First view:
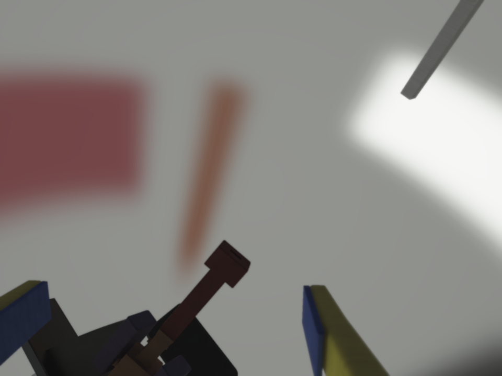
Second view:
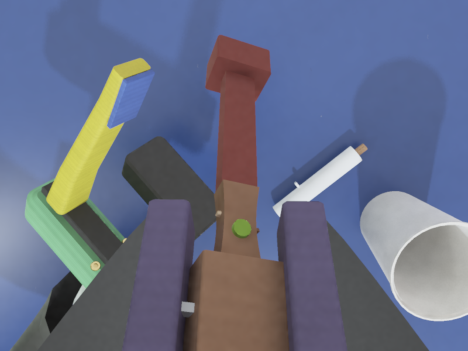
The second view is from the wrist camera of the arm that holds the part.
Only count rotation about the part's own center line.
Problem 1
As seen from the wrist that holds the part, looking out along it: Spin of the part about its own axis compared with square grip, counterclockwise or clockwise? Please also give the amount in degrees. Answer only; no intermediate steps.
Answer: clockwise, 20 deg
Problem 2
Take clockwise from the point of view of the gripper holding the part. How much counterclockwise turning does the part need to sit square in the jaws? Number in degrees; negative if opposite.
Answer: 20
